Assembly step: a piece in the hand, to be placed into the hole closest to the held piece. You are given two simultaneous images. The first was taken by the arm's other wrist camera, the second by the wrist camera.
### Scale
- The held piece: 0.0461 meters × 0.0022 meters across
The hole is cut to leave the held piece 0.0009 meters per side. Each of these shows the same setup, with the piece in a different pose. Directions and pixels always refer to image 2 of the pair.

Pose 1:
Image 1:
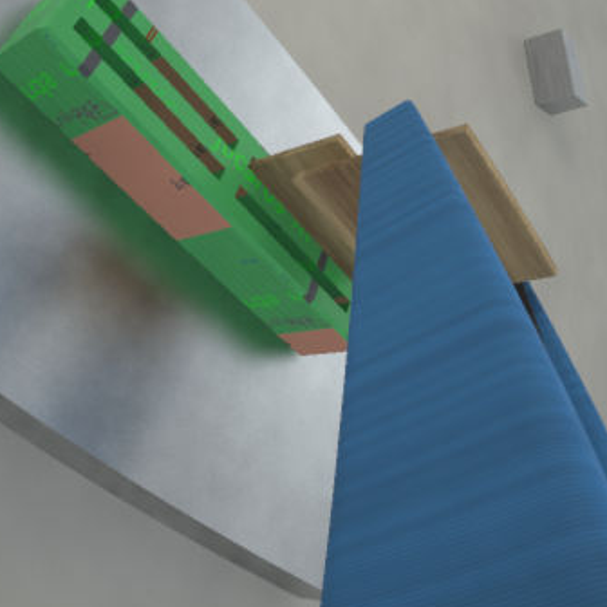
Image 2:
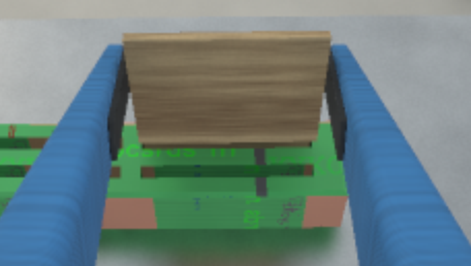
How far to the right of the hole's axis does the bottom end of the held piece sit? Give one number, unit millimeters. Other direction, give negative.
0.2

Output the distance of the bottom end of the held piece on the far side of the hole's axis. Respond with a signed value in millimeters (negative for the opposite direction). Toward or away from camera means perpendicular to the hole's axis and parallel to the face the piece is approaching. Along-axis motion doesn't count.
0.2

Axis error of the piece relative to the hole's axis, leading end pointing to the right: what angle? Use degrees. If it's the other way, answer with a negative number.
0

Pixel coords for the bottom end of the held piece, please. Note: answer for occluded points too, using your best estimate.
x=227, y=139

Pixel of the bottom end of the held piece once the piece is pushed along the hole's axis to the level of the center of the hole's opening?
x=227, y=170

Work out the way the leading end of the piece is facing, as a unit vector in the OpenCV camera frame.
[0.01, 0.61, 0.80]

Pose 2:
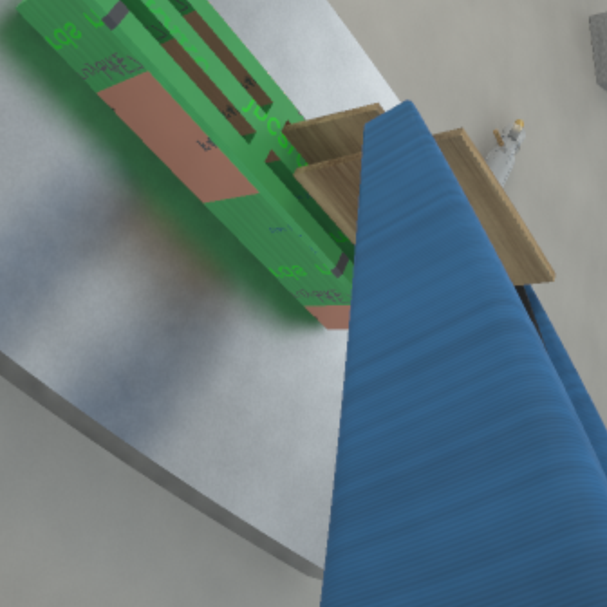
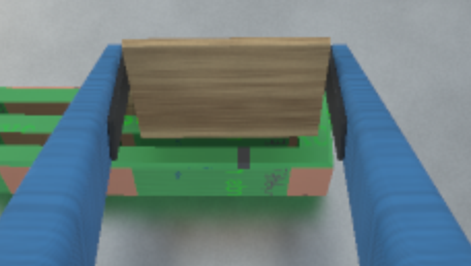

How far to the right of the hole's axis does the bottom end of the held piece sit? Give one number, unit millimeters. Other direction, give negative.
5.5

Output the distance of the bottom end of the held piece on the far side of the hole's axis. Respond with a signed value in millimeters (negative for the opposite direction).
0.2

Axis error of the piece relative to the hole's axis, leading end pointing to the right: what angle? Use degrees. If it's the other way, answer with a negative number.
1

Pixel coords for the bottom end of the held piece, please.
x=229, y=133

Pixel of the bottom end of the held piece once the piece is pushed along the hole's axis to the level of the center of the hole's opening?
x=229, y=139

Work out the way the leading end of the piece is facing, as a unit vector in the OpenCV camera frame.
[0.02, 0.54, 0.84]
